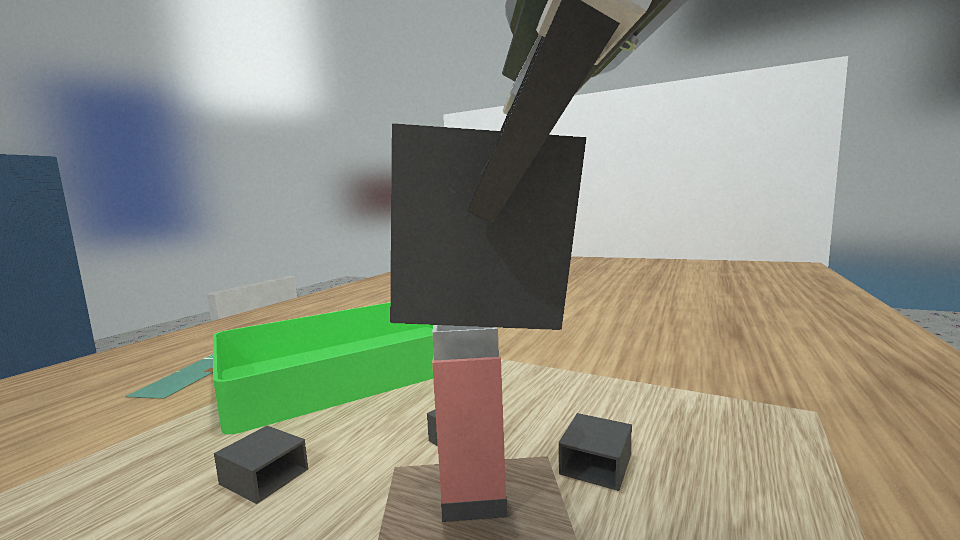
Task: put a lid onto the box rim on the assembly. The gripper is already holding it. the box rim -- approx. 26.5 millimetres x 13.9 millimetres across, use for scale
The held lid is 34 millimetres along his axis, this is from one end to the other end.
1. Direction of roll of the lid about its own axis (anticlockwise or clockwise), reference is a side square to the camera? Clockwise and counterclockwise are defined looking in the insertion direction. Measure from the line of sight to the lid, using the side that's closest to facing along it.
Anticlockwise
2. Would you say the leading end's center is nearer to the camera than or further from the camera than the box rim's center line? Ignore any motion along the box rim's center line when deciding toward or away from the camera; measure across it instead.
Nearer
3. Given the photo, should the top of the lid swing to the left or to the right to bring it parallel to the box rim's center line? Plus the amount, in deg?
Left, 6 degrees
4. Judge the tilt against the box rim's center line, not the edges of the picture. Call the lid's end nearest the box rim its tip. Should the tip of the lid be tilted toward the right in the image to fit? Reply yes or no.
yes
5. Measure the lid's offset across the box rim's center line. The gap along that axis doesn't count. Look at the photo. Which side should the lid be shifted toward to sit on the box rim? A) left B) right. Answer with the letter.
A
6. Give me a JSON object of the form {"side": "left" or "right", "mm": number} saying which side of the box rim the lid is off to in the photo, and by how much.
{"side": "right", "mm": 3}
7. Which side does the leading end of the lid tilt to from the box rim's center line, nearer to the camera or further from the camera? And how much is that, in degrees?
Further, 7 degrees
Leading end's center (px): (474, 308)
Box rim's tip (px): (464, 325)
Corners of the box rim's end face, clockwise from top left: (434, 322), (494, 318), (497, 328), (432, 332)
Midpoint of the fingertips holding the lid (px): (476, 216)
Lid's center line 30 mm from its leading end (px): (485, 156)
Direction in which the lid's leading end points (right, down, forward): [-0.07, 0.96, 0.28]
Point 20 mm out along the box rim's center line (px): (462, 278)
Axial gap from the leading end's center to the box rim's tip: 31 mm
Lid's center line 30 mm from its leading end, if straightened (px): (467, 156)
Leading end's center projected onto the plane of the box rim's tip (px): (481, 446)
